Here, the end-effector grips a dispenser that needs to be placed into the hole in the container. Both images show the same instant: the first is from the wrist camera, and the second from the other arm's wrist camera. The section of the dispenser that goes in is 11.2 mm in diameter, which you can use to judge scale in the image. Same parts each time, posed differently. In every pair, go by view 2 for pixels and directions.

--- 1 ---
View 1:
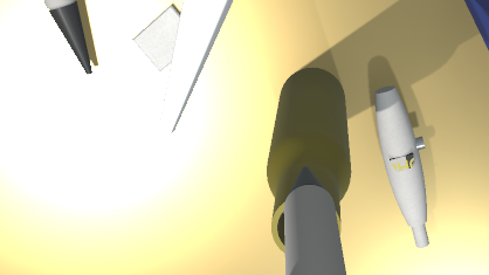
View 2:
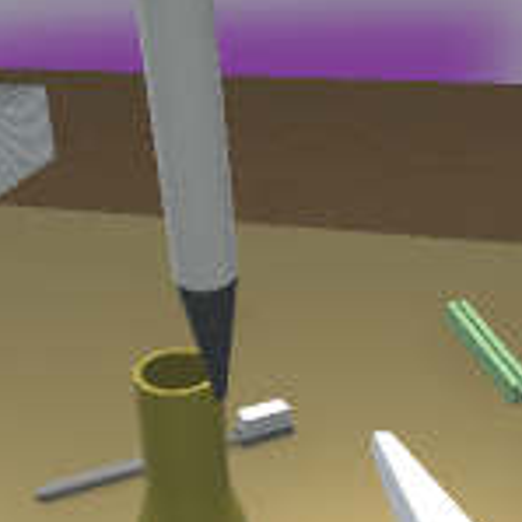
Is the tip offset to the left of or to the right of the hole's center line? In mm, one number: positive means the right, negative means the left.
8

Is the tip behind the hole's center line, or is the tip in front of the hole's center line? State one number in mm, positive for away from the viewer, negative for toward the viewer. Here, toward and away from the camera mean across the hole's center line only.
-14

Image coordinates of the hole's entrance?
x=177, y=370

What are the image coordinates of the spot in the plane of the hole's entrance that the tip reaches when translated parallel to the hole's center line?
x=221, y=404

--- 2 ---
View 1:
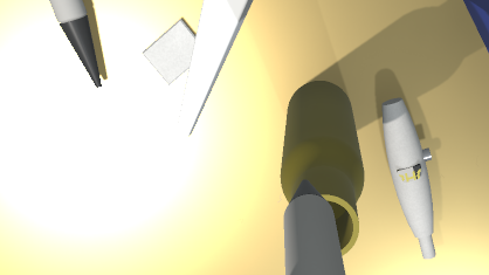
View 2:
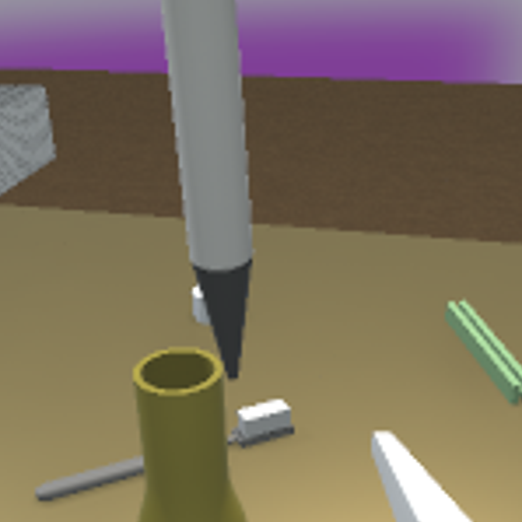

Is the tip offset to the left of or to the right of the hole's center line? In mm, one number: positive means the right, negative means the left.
11

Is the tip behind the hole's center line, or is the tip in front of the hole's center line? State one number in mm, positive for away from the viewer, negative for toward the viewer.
-9

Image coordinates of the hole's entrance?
x=177, y=370

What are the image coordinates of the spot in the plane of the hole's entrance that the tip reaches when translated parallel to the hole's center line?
x=233, y=388

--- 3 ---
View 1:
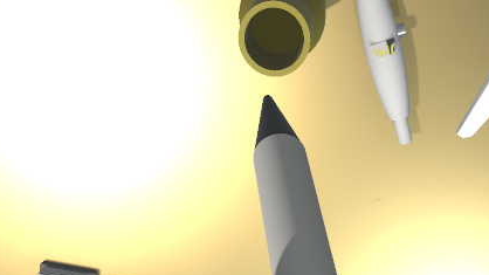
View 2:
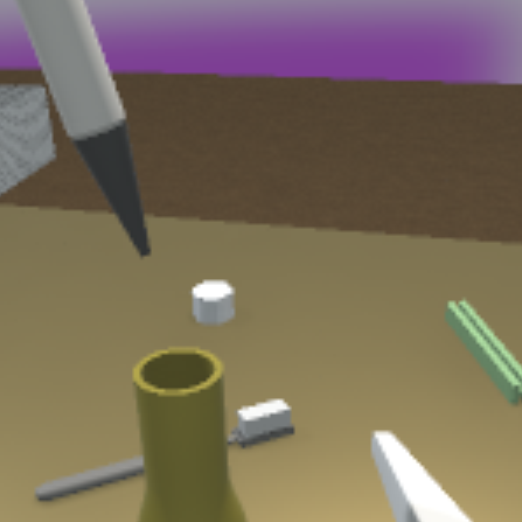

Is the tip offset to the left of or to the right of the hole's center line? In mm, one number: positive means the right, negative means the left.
-4

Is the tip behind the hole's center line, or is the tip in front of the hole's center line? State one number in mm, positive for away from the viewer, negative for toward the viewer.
10

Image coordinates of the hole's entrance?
x=177, y=370

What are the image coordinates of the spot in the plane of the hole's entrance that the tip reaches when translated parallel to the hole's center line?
x=155, y=349

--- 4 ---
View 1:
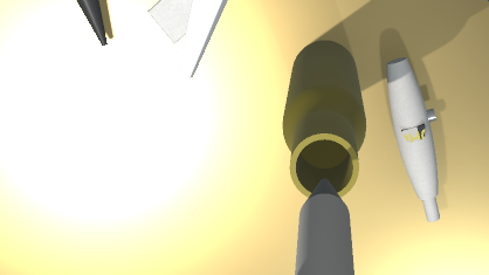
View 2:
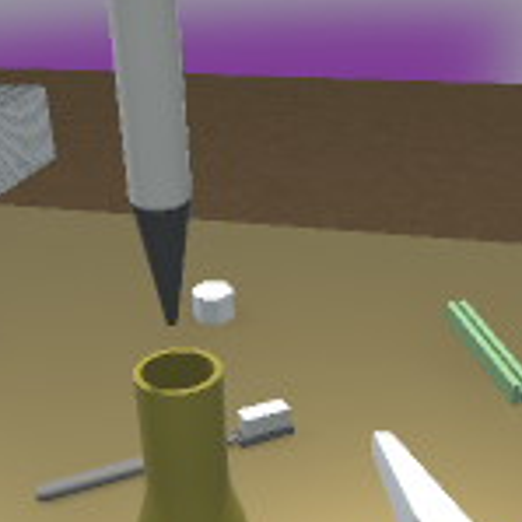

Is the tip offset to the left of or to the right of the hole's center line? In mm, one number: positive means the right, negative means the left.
0

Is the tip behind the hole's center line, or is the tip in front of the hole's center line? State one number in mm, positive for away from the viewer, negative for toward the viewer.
1

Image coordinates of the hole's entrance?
x=177, y=370

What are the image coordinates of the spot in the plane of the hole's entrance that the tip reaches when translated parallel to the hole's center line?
x=176, y=369

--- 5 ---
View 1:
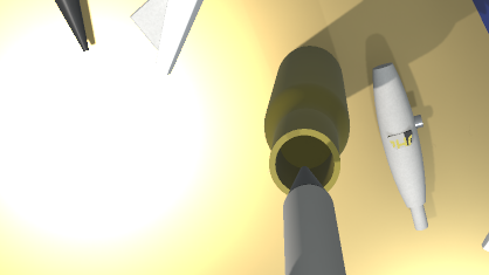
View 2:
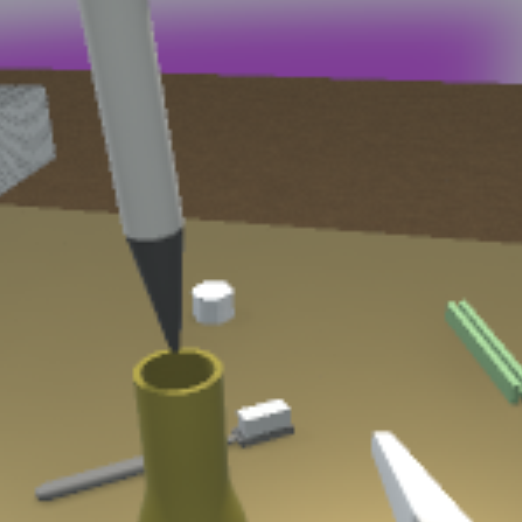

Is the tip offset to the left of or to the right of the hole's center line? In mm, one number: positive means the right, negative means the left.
0

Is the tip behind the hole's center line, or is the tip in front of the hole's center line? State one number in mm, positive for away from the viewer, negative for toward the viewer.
0

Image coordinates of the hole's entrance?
x=177, y=370

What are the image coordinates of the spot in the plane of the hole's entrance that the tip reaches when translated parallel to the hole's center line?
x=177, y=370
